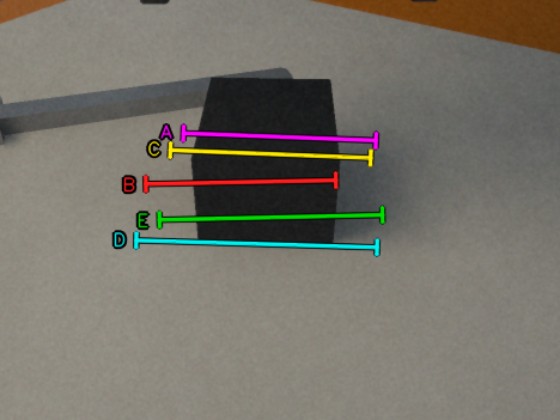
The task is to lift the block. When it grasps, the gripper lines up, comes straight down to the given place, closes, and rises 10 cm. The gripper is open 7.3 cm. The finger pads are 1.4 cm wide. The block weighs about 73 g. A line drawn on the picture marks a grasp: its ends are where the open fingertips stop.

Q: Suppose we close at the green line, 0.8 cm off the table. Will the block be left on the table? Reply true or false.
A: false
